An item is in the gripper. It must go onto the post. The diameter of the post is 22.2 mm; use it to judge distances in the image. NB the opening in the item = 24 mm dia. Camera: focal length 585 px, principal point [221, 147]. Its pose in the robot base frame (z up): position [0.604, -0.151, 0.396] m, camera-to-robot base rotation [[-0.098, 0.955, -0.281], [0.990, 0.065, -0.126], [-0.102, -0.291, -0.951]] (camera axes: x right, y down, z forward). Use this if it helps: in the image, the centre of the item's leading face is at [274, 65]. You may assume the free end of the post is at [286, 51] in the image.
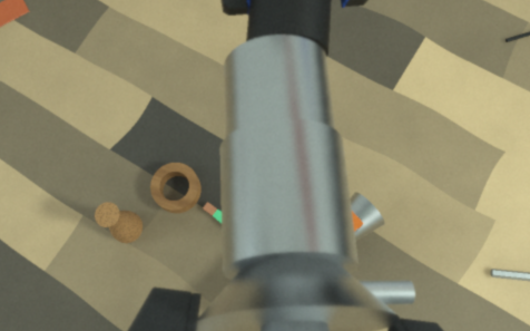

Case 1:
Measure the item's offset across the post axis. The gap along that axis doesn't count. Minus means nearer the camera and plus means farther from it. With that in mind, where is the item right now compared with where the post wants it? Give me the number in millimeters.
-3.5 mm
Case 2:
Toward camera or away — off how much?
3.5 mm toward the camera.
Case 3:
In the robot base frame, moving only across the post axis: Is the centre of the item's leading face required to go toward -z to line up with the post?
yes
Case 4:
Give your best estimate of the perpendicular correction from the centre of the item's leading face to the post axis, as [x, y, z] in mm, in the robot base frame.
[-0.1, 2.7, -3.7]
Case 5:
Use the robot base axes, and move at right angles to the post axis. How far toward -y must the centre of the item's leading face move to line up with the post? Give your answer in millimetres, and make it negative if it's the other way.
-2.7
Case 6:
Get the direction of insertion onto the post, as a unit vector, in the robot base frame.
[-1.00, 0.00, 0.03]
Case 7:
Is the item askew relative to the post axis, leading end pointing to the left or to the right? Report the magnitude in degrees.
7° left
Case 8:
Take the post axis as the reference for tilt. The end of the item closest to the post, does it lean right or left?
It leans left.
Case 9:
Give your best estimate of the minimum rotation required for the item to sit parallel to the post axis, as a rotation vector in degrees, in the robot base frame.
[0, 11, -8]
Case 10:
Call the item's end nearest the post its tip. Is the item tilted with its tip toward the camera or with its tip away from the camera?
It's tilted 11° with its tip away from the camera.
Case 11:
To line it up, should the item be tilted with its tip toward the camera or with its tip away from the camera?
Tilt it 11° with its tip toward the camera.
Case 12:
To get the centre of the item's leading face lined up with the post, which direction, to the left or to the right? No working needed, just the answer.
right
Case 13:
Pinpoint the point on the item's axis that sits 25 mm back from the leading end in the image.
[281, 151]
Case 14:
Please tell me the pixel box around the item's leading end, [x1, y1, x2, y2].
[223, 33, 326, 91]
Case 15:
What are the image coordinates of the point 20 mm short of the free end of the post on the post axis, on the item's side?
[281, 122]
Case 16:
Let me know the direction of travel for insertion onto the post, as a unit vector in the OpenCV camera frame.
[0.10, -0.96, 0.25]
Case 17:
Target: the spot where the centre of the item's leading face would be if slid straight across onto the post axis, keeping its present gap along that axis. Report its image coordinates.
[285, 71]
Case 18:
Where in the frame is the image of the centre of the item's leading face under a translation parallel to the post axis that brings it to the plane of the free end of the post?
[276, 45]
